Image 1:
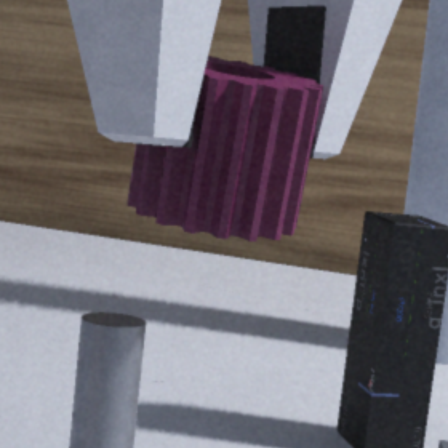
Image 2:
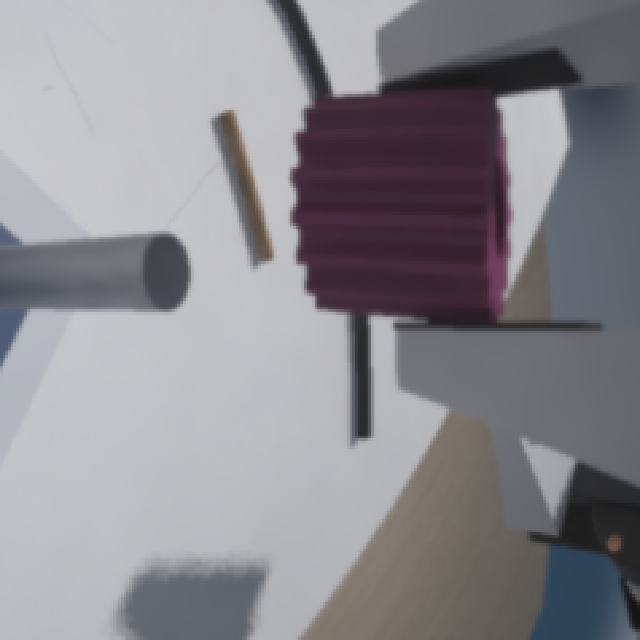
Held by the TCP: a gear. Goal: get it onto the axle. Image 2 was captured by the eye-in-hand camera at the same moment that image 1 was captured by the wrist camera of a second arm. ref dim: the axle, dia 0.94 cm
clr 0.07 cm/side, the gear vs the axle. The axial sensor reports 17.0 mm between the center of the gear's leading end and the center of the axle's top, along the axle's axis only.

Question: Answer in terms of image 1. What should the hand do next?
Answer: Tilt the gear's tail end 3 degrees to the left and 8 degrees away from the viewer, pivoting on its leading end. Move the gear 12 mm to the left and 1 mm away from the viewer. Then slide it straight on.
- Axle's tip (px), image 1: (113, 319)
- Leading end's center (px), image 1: (211, 214)
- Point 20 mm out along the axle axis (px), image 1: (127, 183)
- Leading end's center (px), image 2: (328, 204)
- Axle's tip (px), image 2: (167, 271)
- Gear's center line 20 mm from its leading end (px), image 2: (493, 207)
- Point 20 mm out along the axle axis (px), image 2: (313, 268)
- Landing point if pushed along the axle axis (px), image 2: (213, 214)
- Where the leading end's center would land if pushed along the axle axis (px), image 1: (199, 330)
